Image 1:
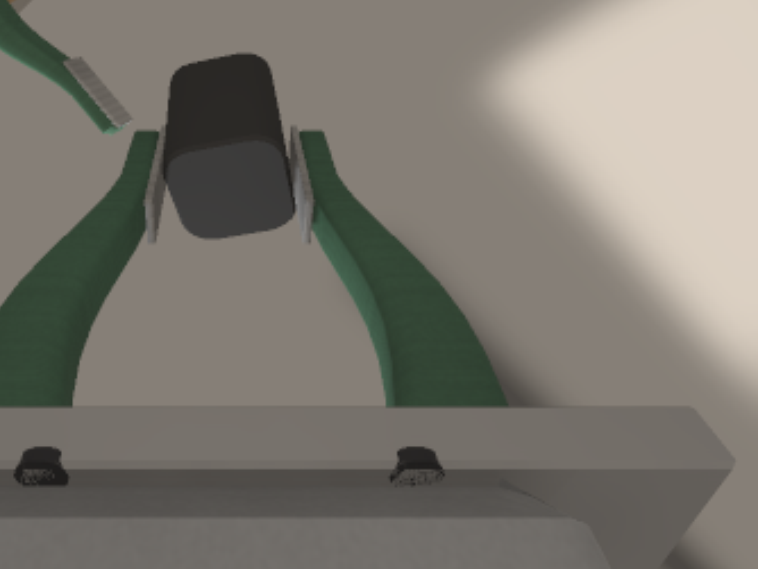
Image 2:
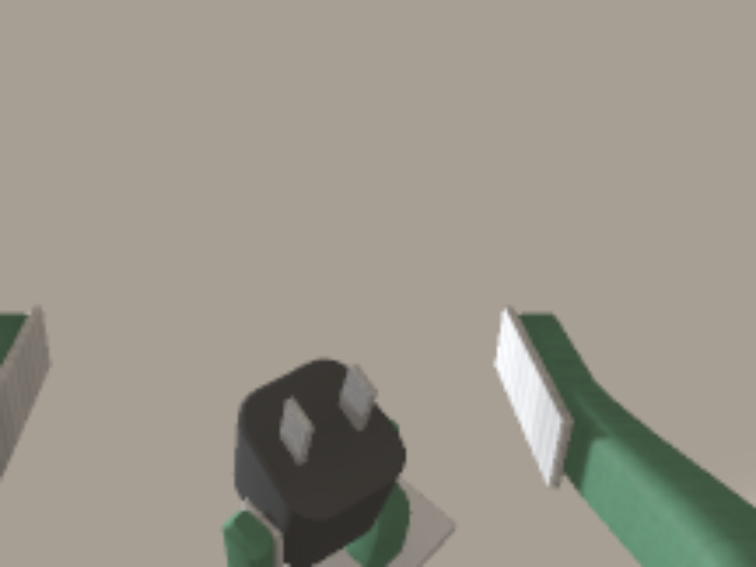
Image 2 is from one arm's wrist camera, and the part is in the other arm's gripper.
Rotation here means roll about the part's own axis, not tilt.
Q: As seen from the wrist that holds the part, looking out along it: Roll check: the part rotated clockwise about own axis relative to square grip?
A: no

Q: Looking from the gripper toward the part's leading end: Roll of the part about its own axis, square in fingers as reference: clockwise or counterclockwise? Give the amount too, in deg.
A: 12° counterclockwise

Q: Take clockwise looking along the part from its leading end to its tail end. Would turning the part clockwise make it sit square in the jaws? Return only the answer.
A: no
